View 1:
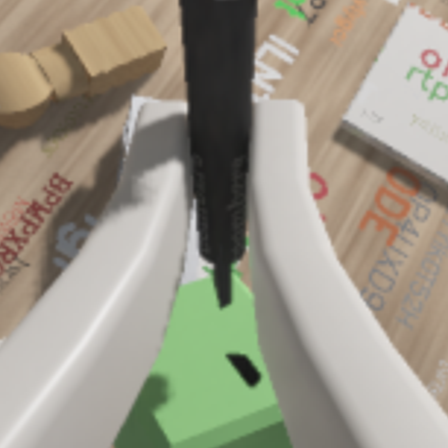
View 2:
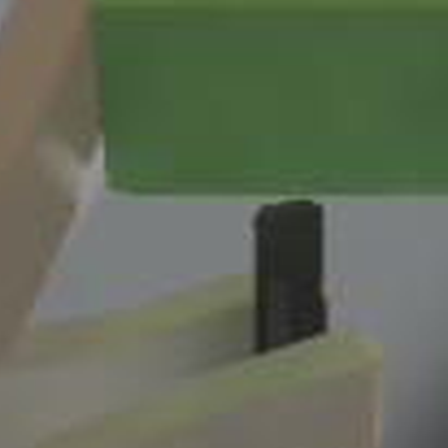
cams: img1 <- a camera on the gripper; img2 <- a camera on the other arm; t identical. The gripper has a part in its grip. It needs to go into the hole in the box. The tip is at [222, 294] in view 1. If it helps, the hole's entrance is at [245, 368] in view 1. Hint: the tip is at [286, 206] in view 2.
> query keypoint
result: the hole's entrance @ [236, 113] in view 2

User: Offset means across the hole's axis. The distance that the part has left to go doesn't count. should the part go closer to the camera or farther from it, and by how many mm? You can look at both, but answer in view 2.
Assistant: farther from the camera, 1.2 mm
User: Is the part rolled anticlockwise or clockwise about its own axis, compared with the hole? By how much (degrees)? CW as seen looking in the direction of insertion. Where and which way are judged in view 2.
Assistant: Clockwise, 17.5°
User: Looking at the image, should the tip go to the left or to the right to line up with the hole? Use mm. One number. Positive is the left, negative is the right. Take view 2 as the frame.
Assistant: 3.7
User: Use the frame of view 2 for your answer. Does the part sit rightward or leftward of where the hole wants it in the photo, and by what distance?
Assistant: Rightward, 3.7 mm
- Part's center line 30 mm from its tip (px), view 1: [219, 50]
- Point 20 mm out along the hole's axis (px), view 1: [242, 224]
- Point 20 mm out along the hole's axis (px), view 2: [247, 310]
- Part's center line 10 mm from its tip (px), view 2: [289, 302]
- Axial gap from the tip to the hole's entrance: 8.6 mm
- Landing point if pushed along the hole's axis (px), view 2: [282, 118]
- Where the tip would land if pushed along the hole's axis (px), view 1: [224, 351]
